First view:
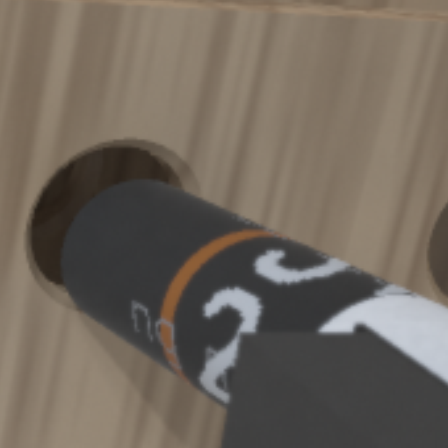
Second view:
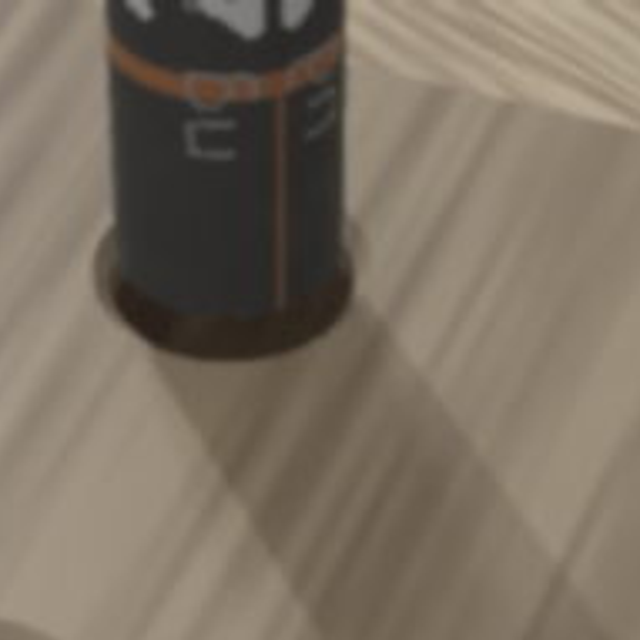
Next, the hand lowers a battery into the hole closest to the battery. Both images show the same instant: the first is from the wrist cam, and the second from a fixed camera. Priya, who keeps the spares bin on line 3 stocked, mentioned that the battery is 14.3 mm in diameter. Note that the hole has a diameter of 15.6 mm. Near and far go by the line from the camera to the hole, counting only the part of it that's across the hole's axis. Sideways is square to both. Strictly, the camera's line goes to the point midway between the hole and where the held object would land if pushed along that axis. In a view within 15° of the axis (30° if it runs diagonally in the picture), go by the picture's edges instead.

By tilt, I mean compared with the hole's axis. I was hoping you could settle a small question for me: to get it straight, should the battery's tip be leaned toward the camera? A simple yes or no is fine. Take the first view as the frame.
Yes

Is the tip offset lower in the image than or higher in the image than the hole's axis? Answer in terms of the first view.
Lower

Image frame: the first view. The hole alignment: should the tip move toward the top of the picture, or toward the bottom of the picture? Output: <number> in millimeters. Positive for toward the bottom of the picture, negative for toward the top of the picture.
-1.0

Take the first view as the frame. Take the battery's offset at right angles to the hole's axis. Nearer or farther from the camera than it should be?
farther

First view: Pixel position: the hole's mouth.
(114, 228)

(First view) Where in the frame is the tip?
(132, 252)

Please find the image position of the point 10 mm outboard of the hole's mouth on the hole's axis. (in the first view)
(178, 270)

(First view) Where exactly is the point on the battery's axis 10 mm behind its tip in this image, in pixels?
(198, 289)

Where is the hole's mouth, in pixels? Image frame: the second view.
(231, 266)

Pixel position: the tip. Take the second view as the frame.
(228, 250)

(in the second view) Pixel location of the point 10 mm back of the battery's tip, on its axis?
(227, 114)

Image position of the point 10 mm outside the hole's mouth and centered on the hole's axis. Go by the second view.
(226, 140)

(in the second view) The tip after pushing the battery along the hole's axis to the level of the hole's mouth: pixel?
(230, 281)

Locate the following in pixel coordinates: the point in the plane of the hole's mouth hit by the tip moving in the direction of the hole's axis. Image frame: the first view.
(116, 241)

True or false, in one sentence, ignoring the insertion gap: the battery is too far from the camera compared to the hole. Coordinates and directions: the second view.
False, it is not too far from the camera.

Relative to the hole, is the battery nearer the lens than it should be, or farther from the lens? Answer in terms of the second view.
Nearer
